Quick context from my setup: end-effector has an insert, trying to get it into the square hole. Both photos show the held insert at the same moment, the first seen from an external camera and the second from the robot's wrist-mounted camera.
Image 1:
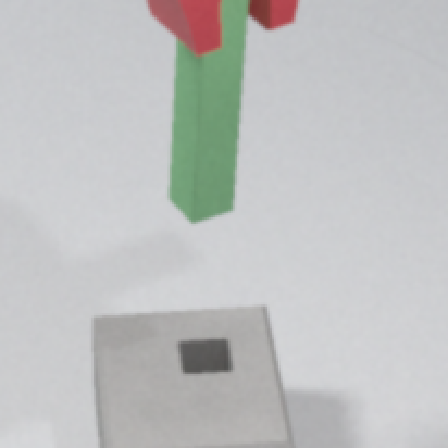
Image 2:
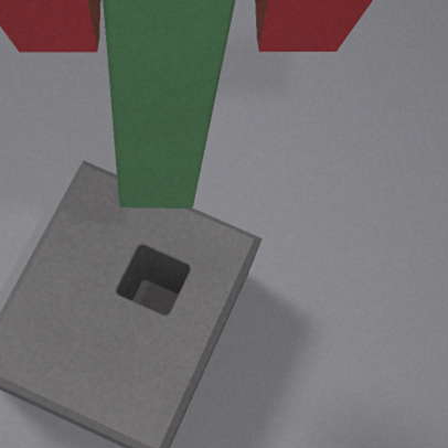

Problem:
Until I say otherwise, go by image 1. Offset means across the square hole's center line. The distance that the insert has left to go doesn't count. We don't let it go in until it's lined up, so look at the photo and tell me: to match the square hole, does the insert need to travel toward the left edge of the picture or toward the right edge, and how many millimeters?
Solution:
Toward the right edge, 1.1 mm
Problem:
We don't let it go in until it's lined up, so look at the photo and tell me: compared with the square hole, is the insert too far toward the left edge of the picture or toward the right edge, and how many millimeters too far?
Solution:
Toward the left edge, 1.1 mm
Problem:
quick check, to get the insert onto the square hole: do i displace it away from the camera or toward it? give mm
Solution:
toward the camera, 3.0 mm
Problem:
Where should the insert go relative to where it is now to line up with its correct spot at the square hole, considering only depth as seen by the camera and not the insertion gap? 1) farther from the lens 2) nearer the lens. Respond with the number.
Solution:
2
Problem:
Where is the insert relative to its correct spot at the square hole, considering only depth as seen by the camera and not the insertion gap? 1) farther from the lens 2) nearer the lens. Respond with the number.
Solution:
1
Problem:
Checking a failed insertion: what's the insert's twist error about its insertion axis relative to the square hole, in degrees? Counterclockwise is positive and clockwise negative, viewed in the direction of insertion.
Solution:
25°
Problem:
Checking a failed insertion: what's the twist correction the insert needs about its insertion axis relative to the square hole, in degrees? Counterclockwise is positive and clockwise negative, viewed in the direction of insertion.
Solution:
-25°
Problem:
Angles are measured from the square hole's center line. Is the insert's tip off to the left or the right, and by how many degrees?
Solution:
The left, 2°
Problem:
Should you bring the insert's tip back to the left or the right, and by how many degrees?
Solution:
The right, 2°
